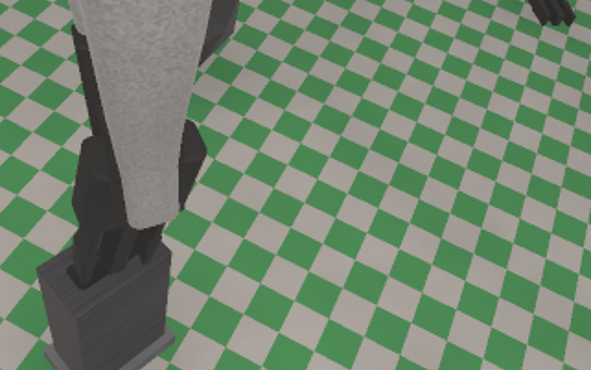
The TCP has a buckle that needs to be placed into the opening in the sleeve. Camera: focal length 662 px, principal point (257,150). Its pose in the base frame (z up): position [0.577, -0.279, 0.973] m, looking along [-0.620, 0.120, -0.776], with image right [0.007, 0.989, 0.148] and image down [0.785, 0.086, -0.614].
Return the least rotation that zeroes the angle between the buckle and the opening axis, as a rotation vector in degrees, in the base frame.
[9, -3, 0]
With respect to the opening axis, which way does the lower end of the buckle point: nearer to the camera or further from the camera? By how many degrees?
Further, 4°
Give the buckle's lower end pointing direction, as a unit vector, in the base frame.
[-0.04, -0.16, -0.99]
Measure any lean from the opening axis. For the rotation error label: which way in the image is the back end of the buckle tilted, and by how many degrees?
Right, 9°
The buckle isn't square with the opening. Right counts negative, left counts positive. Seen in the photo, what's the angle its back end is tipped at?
-9°
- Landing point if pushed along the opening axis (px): (112,279)
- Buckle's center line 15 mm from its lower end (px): (119,233)
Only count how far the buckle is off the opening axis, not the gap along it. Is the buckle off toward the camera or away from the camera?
toward the camera
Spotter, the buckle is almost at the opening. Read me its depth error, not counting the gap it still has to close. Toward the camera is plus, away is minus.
+6.5 mm
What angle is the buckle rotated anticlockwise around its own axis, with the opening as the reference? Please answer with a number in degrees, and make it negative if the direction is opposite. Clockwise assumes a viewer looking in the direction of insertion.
-16
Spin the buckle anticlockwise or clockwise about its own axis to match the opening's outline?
Anticlockwise
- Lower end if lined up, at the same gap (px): (104,239)
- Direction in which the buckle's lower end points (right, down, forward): [-0.30, 0.56, 0.77]
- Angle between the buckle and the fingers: 13°
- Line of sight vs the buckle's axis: 26°
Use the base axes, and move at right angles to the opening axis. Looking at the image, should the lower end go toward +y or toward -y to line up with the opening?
-y
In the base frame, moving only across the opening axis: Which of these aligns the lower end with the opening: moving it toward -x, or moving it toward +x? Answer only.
-x
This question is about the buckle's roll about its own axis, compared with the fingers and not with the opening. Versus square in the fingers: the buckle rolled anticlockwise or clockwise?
Anticlockwise
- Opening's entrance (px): (105,259)
